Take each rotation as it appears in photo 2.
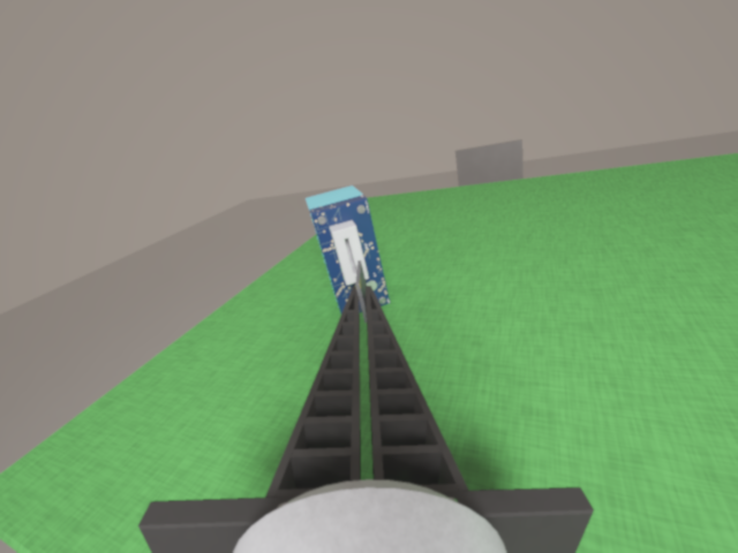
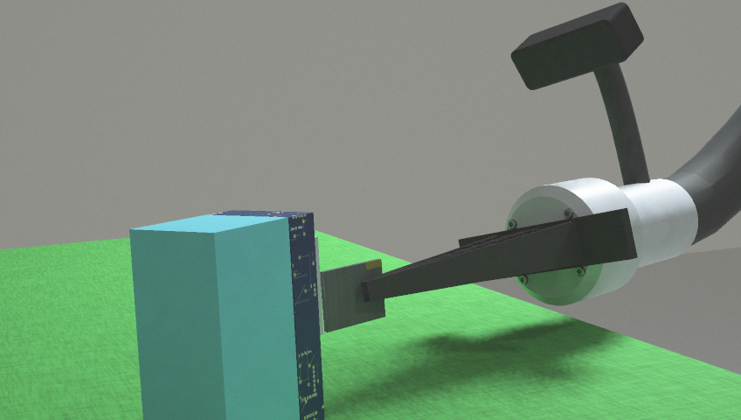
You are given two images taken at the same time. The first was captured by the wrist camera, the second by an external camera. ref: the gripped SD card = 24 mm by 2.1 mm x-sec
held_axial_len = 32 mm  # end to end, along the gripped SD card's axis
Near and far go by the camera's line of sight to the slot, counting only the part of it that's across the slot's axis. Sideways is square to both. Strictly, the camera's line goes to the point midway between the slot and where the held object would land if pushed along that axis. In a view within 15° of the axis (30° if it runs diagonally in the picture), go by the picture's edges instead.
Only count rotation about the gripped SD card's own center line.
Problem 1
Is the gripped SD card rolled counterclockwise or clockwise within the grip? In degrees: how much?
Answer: 11° clockwise

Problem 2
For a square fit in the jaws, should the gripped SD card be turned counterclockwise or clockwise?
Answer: counterclockwise
